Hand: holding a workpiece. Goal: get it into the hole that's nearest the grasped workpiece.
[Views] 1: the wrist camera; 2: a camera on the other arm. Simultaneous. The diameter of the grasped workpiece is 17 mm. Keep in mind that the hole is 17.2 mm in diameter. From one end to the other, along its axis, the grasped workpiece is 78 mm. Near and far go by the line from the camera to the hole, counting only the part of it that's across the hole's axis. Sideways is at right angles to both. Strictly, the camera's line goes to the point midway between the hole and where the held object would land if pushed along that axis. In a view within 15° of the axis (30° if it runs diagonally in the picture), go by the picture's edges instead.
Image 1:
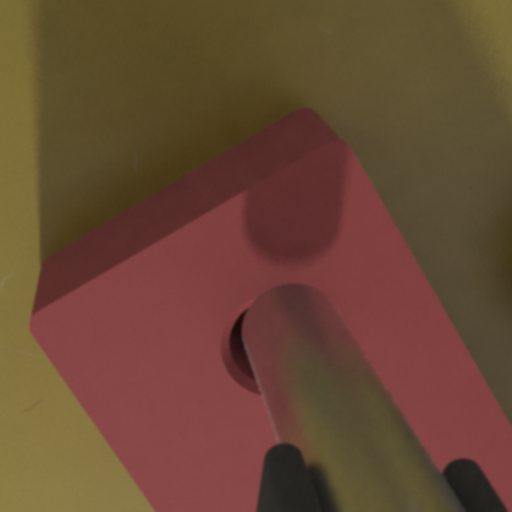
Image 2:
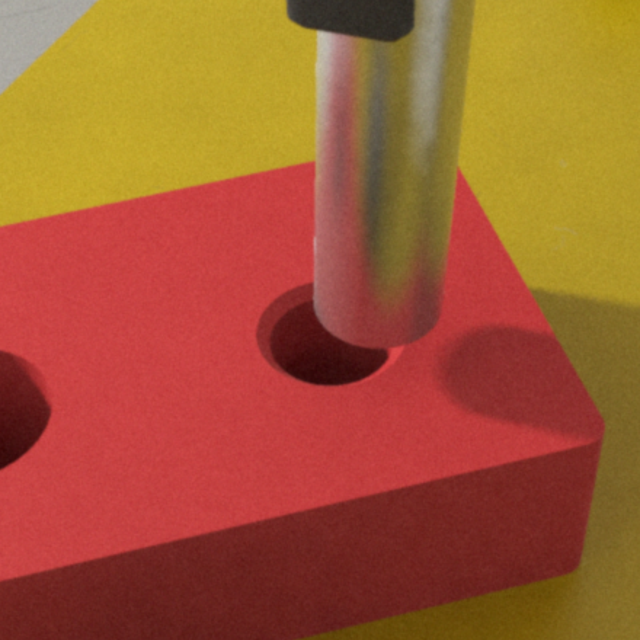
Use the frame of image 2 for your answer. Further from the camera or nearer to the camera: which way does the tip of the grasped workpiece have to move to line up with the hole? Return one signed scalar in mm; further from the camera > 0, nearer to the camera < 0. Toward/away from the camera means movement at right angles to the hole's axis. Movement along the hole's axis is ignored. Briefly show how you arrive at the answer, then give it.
Image 2: tip at (377, 301), hole at (331, 331)
Image 1: tip at (291, 330), hole at (277, 345)
Let g be the gap along the axis, d the offset away from image 2's camera, and s the offset to the right in image 2
s ≈ 6.3 mm
In image 2 it looks 3.8 mm out along the axis: 0.7 g + 0.71 d - 0.02 s = 3.8
In image 1 it looks 3.1 mm across the axis (right is positive): -1.0 d + 0.09 s = 3.1
Solving: g = 8.2 mm, d = -2.5 mm
So: 2.5
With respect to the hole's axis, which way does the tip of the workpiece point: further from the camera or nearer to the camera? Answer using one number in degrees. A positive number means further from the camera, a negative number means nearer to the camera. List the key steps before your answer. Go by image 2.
If it were straight, the workpiece would be seen about 46° from end-on
It's seen about 45° from end-on
Its rear end leans 46 - 45 = 1° nearer to the camera, so its tip points further from the camera
So: 1
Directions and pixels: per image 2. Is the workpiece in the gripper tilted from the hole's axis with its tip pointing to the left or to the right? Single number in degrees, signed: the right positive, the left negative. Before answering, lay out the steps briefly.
Tip at (377, 301)
30 mm back along its center line: (388, 120)
If it were straight, that would be at (378, 117)
The difference has a component of 9.8 px to the right
At about 8.63 px/mm, that's 9.8 / 8.63 = 1.1 mm
Its rear end leans asin(1.1 / 30) = 2° that way, so its tip points to the left
So: -2
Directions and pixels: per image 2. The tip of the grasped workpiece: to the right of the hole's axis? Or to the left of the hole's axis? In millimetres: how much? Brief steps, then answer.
Tip at (377, 301), hole at (331, 331)
Gap along the axis ≈ 8.0 mm
Pushed straight in, it lands at (377, 344)
Its miss has a component of 46.4 px to the right
Scale that way ≈ 7.32 px/mm
Offset = 46.4 / 7.32 = 6.3 mm
So: 6.3 mm right
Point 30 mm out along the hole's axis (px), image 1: (309, 431)
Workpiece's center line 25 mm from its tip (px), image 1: (322, 395)
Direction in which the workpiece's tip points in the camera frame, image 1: [0.01, -0.23, 0.97]
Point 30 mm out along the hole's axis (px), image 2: (326, 159)
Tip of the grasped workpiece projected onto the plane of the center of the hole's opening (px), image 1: (283, 311)
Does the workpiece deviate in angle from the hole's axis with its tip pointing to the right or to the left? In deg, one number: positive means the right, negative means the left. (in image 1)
-1
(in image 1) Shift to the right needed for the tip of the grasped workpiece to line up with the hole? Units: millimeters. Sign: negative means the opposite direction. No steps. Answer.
-3.2
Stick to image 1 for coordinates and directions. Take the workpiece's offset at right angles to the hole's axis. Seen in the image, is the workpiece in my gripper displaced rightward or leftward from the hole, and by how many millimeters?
Rightward, 3.2 mm
